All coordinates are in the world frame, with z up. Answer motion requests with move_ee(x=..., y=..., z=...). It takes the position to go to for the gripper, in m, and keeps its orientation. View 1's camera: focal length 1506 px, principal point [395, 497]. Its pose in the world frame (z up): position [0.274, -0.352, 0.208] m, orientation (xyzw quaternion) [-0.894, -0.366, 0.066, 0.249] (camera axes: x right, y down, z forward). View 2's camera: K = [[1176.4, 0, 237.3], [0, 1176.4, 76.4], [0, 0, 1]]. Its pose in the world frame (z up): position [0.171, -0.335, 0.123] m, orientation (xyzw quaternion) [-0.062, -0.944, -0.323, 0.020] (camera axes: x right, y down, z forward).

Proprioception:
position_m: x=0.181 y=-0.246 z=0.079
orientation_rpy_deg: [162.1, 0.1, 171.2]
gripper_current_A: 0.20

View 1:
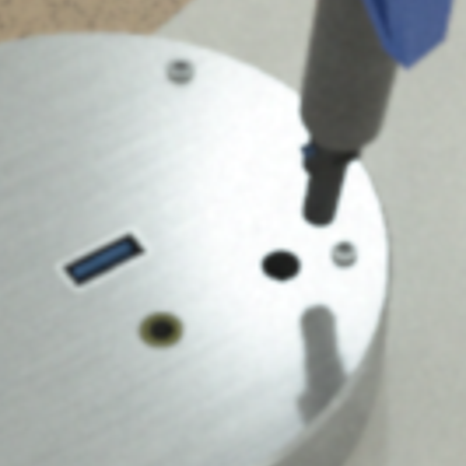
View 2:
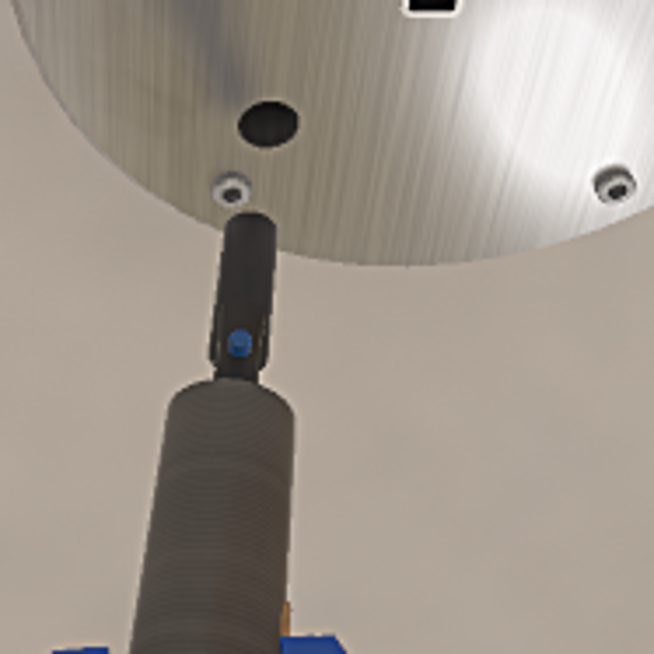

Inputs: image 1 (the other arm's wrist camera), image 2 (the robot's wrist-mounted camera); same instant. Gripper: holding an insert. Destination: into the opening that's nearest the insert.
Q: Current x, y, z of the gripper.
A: x=0.181 y=-0.246 z=0.079
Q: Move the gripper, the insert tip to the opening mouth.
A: move_ee(x=0.178, y=-0.250, z=0.067)
